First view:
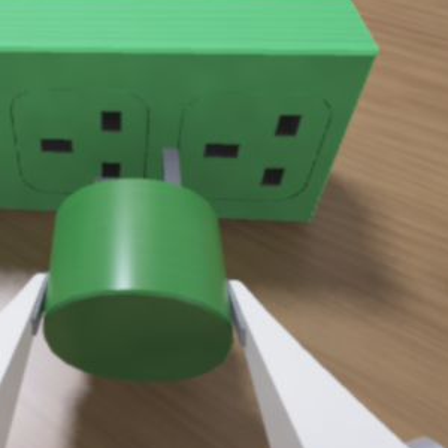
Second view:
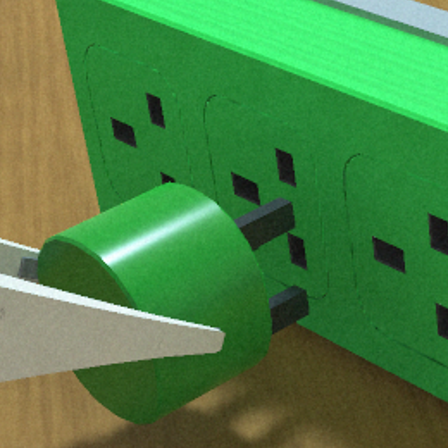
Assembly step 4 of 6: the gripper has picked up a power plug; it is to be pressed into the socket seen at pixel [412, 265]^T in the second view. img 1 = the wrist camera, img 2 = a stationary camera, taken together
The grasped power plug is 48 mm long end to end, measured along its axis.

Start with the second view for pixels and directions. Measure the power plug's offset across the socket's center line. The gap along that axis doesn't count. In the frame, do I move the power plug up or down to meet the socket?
down

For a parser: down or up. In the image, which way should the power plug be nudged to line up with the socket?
down

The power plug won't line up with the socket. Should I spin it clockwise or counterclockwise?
Spin it 2.0° clockwise.

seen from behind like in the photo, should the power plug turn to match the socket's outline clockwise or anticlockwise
clockwise

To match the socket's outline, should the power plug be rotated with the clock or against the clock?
with

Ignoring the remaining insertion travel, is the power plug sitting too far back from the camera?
Yes.

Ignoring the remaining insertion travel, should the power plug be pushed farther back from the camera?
No.

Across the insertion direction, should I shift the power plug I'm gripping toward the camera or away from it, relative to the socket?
I should shift it toward the camera.
